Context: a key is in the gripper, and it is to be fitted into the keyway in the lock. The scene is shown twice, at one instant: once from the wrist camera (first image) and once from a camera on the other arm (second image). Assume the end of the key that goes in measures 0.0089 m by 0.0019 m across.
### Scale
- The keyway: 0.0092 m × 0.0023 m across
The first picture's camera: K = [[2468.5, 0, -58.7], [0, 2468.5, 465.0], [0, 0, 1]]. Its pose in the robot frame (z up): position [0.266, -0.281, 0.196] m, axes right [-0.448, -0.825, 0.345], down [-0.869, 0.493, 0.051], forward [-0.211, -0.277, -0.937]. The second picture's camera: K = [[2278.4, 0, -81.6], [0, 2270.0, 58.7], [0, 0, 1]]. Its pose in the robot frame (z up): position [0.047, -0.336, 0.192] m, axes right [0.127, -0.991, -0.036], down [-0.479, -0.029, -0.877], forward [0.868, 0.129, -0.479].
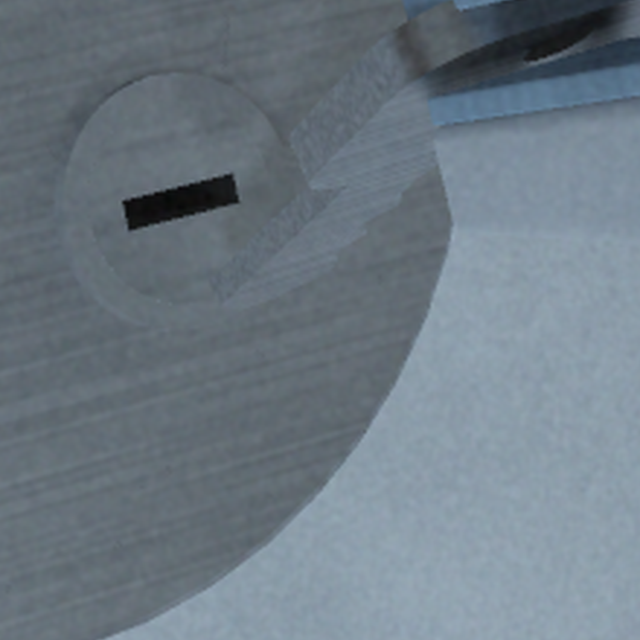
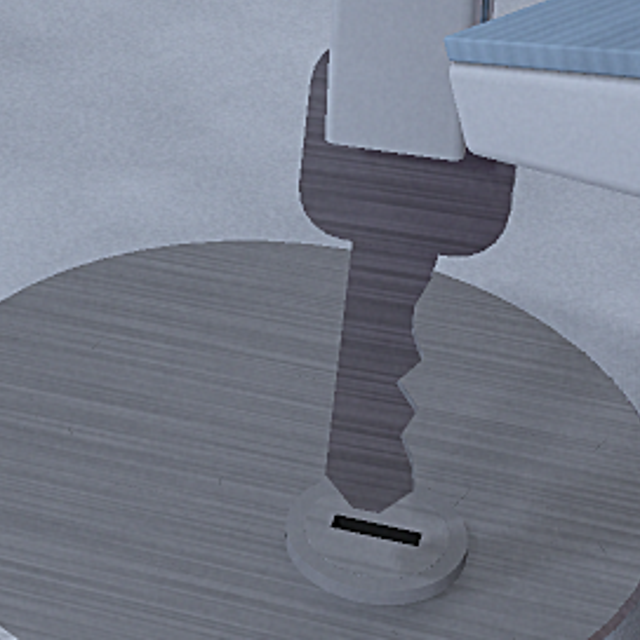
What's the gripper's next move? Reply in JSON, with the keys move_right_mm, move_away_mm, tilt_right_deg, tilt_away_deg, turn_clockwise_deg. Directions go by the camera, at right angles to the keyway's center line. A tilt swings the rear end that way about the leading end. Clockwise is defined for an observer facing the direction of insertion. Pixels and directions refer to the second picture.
{"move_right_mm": 1.1, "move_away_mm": 6.7, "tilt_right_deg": -2, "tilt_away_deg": -19, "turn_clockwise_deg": 3}
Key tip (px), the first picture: (254, 290)
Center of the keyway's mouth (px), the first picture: (181, 201)
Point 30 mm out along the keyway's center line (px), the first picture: (392, 177)
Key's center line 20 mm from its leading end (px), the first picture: (368, 184)
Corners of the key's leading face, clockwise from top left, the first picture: (232, 283), (265, 273), (275, 297), (243, 308)
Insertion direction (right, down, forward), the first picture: [-0.34, -0.05, 0.94]
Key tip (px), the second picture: (367, 507)
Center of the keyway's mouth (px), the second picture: (376, 530)
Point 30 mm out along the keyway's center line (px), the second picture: (394, 295)
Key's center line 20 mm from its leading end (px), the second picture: (389, 318)
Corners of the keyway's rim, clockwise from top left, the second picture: (335, 514), (422, 533), (418, 547), (330, 527)
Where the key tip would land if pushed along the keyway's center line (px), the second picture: (362, 571)
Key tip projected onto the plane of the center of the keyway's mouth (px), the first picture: (201, 292)
